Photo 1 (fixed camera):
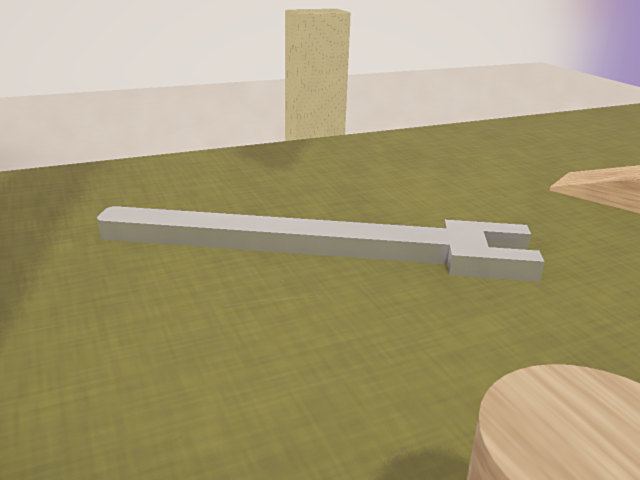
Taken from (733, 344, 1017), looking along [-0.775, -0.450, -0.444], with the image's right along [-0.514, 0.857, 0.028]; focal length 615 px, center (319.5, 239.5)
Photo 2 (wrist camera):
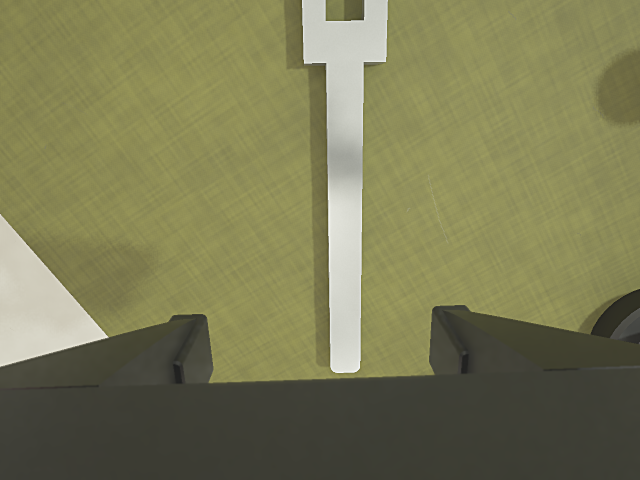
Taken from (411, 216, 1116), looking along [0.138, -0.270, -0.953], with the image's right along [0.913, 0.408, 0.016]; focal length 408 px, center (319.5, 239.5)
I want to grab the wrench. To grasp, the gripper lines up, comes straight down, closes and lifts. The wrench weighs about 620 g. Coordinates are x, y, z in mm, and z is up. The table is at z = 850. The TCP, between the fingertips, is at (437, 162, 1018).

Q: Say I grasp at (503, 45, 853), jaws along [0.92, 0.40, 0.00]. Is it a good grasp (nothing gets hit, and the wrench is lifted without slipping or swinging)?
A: No.
